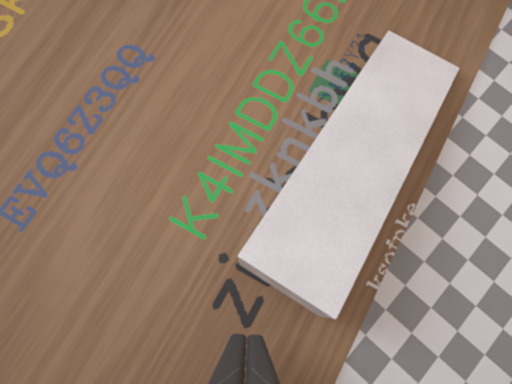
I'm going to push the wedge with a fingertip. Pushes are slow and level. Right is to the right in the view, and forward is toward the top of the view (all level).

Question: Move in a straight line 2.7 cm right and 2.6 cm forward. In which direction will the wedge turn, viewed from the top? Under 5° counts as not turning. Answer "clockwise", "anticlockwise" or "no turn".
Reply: anticlockwise
